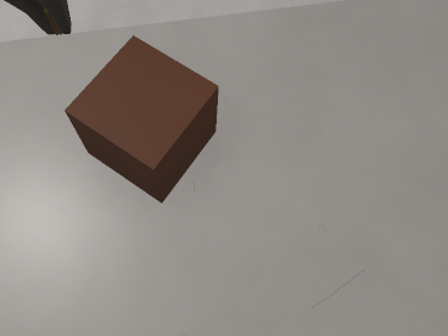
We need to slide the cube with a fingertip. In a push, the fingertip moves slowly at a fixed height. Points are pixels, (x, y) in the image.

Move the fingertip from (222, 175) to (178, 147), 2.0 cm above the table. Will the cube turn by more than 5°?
No

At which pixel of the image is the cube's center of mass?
(148, 122)

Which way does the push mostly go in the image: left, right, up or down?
left
